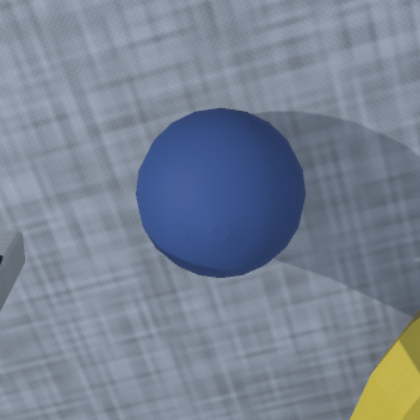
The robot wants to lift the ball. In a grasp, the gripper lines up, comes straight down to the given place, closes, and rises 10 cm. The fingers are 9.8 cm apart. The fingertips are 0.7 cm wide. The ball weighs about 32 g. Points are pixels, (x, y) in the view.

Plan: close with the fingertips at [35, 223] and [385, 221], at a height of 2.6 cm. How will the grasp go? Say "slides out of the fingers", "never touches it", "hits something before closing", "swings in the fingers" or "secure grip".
secure grip
